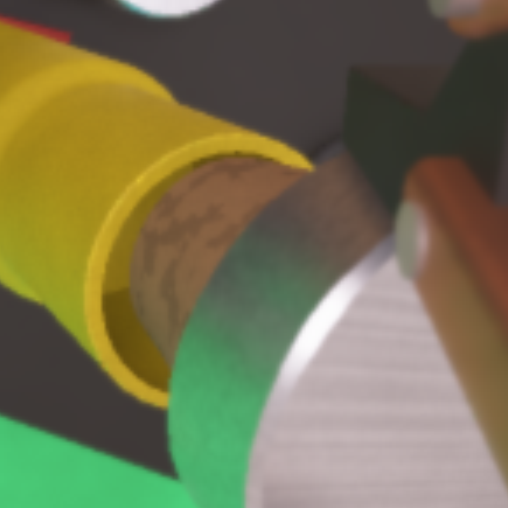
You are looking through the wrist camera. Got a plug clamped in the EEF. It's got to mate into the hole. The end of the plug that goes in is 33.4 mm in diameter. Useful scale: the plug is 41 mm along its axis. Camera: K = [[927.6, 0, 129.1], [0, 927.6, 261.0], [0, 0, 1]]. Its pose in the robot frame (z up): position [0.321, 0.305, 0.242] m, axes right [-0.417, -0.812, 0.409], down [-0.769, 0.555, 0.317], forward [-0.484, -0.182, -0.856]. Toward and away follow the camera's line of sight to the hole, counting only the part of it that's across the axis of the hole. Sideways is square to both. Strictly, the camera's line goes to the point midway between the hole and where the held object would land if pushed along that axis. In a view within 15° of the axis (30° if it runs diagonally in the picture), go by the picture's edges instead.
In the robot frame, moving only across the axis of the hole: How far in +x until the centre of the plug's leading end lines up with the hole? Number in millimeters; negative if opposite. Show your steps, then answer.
Move down in the image ≈ 2.3 mm, along [-0.44, 0.90, 0.00]
Move away from the camera ≈ 2.9 mm, along [-0.90, -0.44, 0.00]
x: 2.3 × -0.44 + 2.9 × -0.9 = -3.6 mm
=> -3.6
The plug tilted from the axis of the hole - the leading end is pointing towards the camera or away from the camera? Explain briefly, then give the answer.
Leading end at (221, 257)
30 mm back along its center line: (381, 367)
If it were straight, that would be at (369, 352)
The difference has a component of 19.7 px away from the camera
At about 7.05 px/mm, that's 19.7 / 7.05 = 2.8 mm
Its back end leans asin(2.8 / 30) = 5° that way, so its leading end points towards the camera
=> Towards
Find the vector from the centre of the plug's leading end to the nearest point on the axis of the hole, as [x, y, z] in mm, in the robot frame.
[-3.6, 0.8, 0.0]
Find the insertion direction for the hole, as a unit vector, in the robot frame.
[0.00, 0.00, -1.00]
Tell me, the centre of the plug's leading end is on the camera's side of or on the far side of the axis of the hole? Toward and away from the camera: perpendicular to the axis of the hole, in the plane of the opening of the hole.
Camera's side
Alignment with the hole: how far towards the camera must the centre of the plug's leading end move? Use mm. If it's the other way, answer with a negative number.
-2.9
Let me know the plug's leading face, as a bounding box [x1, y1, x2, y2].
[129, 157, 306, 351]
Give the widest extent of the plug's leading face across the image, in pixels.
209 px
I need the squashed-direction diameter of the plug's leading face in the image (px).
158 px
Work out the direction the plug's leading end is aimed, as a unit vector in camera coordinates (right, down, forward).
[-0.46, -0.37, 0.80]
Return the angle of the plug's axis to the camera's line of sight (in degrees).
41°
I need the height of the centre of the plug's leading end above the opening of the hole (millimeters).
1.4 mm
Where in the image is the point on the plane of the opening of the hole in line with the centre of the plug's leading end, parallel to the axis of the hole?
(216, 254)
